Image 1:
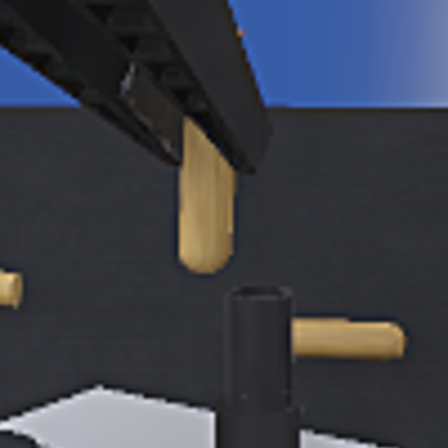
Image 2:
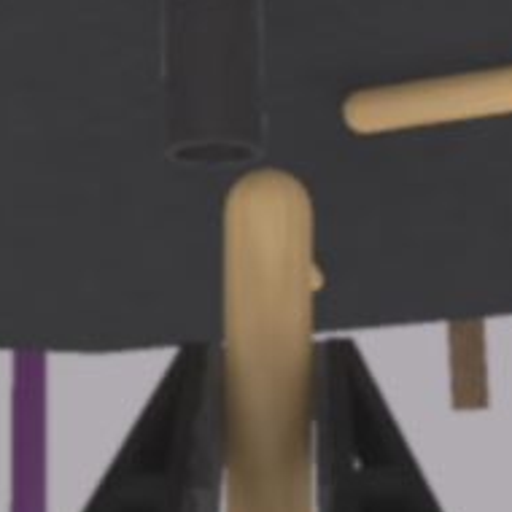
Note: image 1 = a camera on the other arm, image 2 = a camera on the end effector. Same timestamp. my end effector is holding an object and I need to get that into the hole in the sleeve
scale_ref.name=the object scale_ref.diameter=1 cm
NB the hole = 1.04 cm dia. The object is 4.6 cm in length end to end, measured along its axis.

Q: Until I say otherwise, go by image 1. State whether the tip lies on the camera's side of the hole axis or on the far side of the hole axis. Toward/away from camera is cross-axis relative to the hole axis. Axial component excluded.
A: camera's side

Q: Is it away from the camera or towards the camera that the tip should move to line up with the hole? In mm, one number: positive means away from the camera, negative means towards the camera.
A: 5

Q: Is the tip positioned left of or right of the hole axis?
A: left

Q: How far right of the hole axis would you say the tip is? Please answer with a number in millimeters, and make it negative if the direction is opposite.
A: -11

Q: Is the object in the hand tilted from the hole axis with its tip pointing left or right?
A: left

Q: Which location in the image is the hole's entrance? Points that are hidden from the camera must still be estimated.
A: [260, 292]

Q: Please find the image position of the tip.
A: [203, 272]

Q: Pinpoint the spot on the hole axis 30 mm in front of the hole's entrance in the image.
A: [263, 138]

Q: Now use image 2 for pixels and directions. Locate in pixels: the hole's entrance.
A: [214, 153]

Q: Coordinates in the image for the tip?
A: [268, 170]

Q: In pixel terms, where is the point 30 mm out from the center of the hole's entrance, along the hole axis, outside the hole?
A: [219, 392]

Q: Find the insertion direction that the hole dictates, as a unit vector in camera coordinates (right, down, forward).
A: [-0.03, -0.99, 0.16]

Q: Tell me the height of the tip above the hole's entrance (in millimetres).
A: 5

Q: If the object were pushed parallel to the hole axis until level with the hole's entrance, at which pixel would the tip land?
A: [267, 131]

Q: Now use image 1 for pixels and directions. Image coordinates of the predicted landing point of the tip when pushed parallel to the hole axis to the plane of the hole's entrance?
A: [203, 297]
